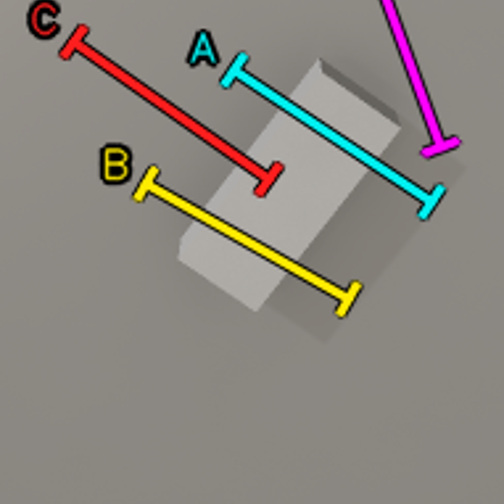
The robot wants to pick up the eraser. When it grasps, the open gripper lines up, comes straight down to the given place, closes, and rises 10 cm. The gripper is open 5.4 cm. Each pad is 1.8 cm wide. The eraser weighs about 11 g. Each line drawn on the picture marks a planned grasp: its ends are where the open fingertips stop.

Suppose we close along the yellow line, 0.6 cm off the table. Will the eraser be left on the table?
No.
